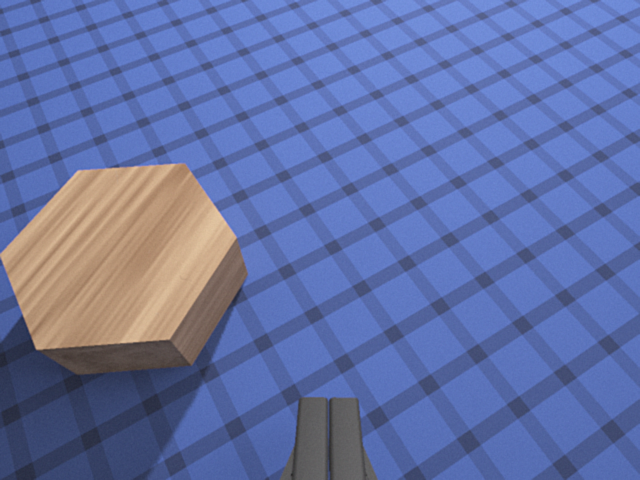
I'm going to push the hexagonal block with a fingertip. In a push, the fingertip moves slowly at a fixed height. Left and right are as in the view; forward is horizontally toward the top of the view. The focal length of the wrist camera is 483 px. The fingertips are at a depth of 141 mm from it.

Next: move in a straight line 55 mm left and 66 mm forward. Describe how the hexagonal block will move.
It slides, and turns counterclockwise by about 25° (seen from above).

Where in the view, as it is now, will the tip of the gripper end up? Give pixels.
(176, 222)

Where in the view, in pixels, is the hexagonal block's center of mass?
(133, 265)

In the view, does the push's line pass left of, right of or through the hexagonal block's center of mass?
Right of it

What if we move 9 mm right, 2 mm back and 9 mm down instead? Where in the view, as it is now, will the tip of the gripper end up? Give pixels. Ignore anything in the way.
(359, 422)

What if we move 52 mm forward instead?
(327, 255)
